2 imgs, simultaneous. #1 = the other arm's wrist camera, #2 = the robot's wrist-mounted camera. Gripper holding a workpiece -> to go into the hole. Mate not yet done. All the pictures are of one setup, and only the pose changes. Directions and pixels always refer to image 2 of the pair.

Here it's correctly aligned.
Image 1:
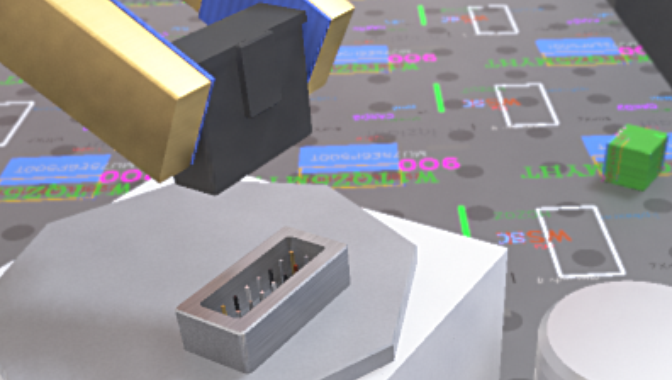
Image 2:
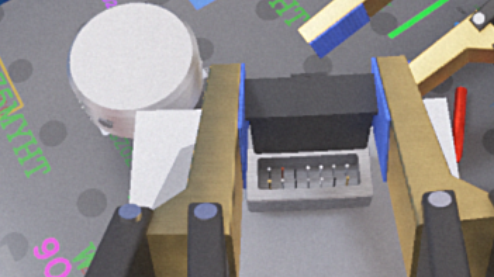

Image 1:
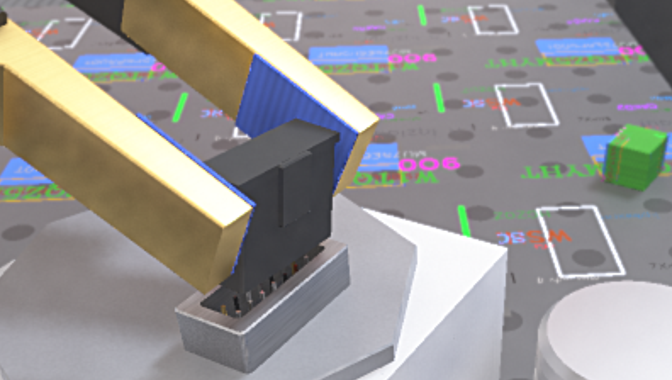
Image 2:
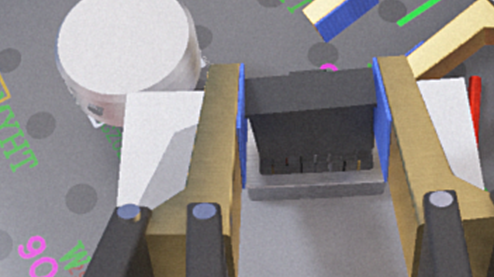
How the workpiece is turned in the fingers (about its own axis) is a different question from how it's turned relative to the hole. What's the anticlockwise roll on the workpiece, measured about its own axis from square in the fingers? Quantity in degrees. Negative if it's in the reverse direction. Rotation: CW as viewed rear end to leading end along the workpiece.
0
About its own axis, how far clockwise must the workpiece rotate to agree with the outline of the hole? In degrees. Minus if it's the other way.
0
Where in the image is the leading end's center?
(315, 138)
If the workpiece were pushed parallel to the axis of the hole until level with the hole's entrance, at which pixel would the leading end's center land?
(315, 147)
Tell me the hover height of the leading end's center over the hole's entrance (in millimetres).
5.7 mm

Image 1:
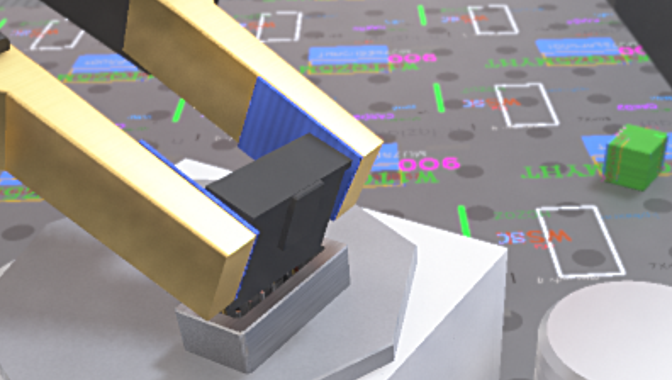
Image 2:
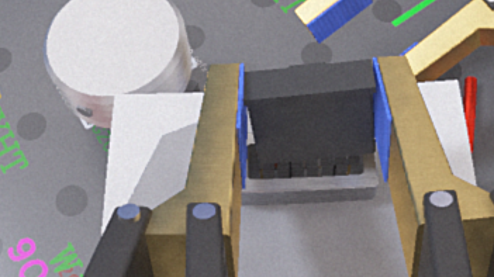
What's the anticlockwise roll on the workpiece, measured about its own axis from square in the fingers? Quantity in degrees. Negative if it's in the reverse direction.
-1
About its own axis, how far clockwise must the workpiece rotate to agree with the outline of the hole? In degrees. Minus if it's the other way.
0
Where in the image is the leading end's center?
(316, 145)
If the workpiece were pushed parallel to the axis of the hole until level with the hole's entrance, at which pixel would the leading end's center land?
(316, 152)
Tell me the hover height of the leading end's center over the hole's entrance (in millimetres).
4.8 mm
